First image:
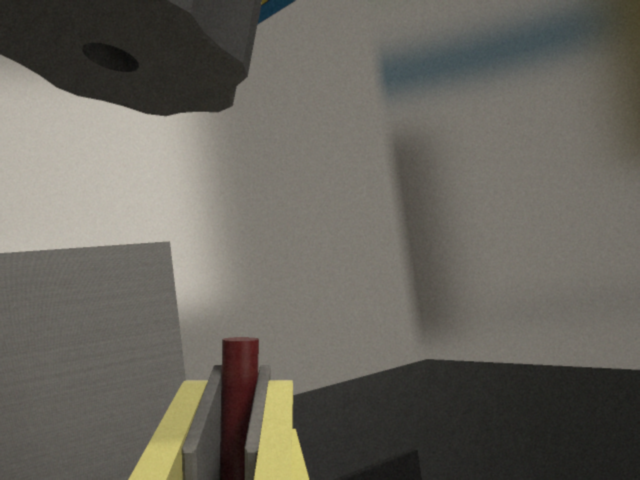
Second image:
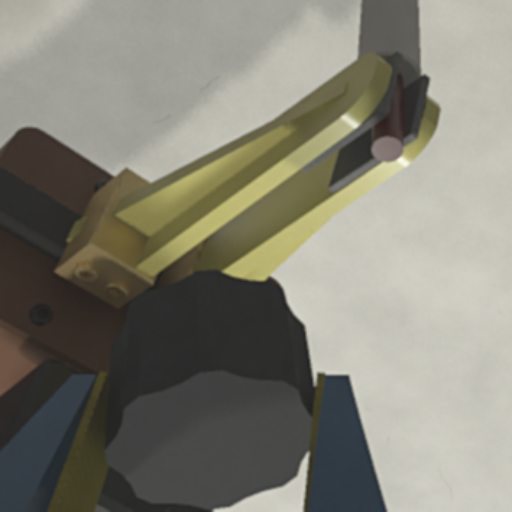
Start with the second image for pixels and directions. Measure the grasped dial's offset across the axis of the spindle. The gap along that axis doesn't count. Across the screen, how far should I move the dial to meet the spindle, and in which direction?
25.0 mm to the right
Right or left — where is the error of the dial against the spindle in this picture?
Left
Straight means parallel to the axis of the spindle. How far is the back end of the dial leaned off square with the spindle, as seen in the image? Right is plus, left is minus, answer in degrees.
11.0°
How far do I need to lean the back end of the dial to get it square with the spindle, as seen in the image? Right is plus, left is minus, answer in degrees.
-11.0°
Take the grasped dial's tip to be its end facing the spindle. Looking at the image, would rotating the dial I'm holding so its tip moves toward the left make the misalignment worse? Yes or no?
Yes
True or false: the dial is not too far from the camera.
False
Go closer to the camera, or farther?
Closer.
